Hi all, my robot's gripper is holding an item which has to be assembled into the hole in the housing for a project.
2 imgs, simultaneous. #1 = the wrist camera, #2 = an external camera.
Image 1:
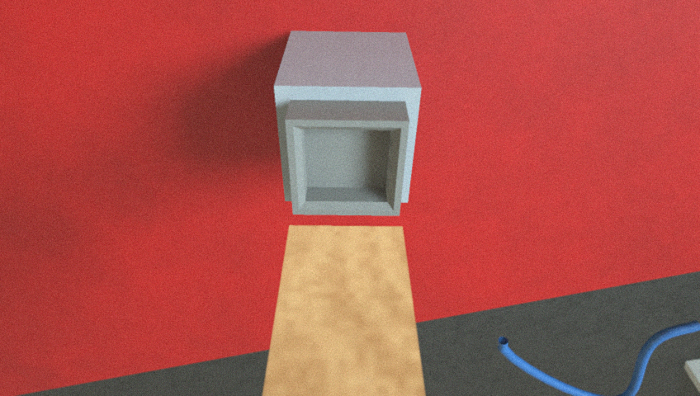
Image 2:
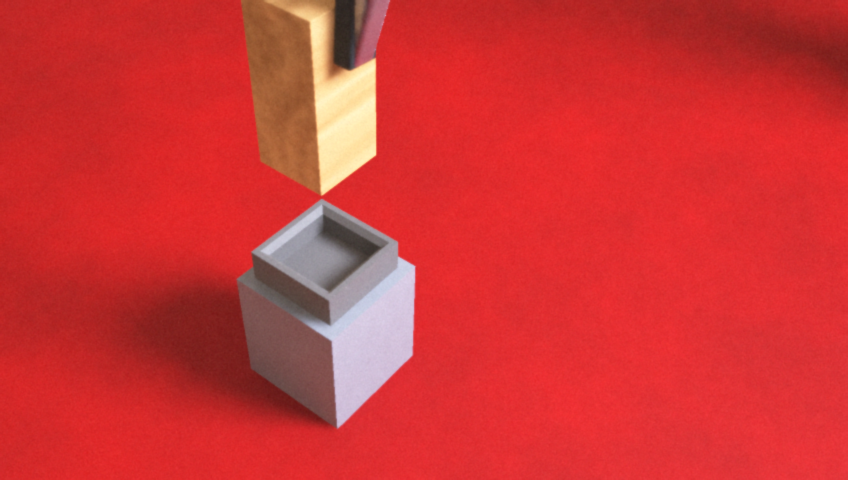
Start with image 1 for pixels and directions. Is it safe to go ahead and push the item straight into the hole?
Yes. It's lined up and straight, so slide it straight in.
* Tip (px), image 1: (345, 264)
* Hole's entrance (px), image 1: (346, 171)
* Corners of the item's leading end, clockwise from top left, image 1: (289, 225), (402, 226), (394, 299), (296, 298)
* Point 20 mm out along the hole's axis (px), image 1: (346, 214)
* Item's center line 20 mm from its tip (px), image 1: (344, 337)
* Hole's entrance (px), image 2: (325, 246)
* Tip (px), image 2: (318, 158)
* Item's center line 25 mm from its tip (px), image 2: (314, 90)
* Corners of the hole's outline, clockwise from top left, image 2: (268, 250), (322, 209), (380, 243), (328, 287)
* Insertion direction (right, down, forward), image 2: [-0.03, 0.72, 0.69]
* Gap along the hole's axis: 38.1 mm
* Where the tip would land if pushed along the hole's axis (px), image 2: (324, 247)
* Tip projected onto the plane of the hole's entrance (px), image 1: (346, 172)
